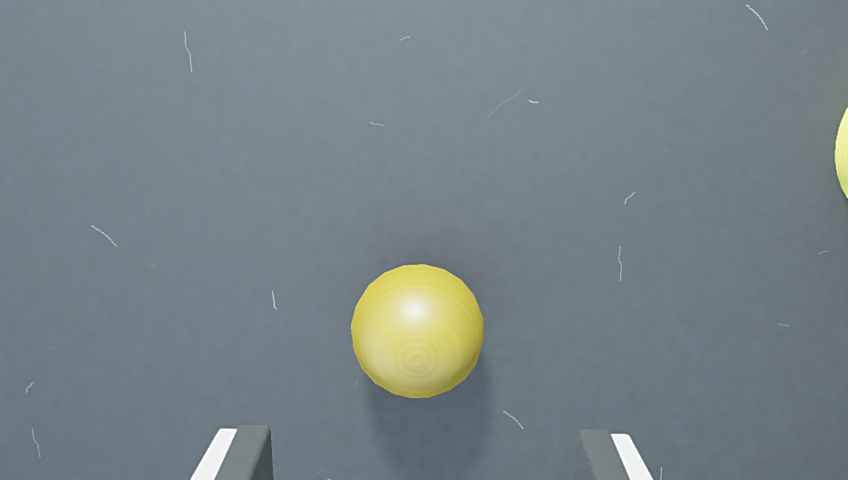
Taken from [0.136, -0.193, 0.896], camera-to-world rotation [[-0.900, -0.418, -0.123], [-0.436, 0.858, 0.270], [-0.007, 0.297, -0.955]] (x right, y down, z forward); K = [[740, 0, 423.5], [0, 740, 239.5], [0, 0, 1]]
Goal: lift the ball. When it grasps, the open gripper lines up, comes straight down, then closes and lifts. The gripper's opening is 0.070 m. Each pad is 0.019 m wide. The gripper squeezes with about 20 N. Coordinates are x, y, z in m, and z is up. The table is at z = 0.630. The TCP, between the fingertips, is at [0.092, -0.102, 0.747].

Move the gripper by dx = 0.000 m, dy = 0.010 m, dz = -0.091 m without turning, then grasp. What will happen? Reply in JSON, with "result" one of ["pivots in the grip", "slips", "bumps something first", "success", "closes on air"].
{"result": "success"}

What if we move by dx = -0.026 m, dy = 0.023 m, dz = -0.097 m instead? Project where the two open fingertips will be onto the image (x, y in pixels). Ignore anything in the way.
[366, 385] and [555, 387]

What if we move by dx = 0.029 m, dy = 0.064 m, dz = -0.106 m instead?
[195, 404] and [375, 407]
